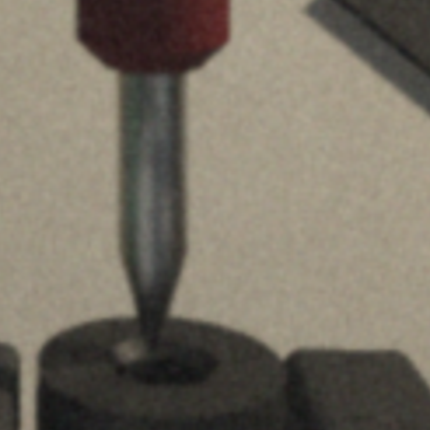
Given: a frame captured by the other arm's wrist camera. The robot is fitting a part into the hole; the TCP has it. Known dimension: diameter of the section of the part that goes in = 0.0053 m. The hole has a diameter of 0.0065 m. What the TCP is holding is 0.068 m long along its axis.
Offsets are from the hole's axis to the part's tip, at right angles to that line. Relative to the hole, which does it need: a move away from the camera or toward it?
toward
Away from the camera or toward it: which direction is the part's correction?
Toward the camera.
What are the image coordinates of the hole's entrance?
(160, 362)
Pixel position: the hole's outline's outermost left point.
(116, 359)
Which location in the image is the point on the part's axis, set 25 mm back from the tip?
(152, 19)
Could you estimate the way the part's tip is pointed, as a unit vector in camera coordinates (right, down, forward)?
[0.01, 1.00, 0.09]
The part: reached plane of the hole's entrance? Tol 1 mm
yes
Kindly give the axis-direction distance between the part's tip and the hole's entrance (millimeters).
0.2 mm
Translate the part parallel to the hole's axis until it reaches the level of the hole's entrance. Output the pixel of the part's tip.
(152, 354)
